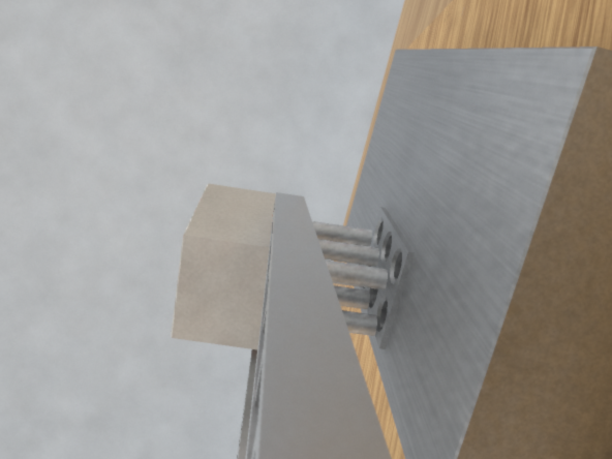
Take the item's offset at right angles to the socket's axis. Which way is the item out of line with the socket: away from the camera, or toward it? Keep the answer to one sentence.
It is out of line away from the camera.

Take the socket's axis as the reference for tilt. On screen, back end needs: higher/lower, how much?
Higher, 5°

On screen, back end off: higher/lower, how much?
Lower, 5°

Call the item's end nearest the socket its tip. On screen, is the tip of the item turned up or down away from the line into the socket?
up

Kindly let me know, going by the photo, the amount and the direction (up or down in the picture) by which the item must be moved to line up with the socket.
Up, 2.6 mm

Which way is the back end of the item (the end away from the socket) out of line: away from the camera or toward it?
Away from the camera

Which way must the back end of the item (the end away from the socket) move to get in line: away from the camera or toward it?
Toward it
